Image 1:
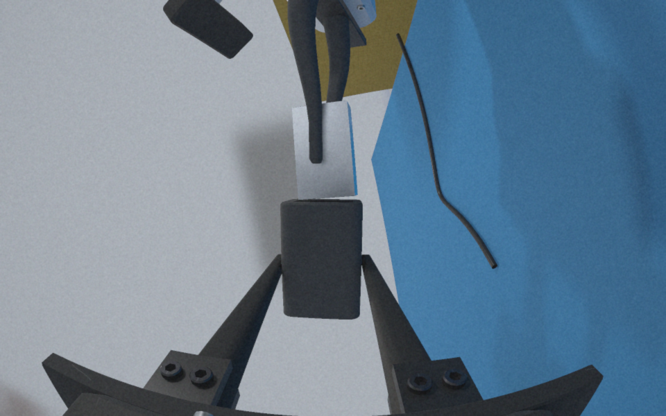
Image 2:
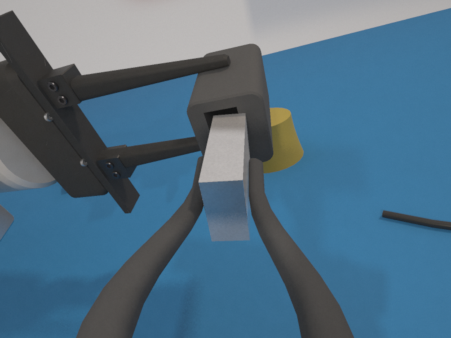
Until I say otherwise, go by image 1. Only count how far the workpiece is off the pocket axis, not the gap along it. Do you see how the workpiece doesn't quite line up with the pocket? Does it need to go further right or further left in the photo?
It needs to go further left.

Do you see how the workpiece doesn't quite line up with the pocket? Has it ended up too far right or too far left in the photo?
It's ended up too far right.

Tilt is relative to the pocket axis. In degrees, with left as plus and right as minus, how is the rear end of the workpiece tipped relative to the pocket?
+5°

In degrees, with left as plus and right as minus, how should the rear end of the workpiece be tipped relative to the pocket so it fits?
-5°

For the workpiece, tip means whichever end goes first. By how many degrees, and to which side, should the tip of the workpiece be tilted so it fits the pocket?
5° to the left

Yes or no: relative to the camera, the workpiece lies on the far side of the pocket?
Yes
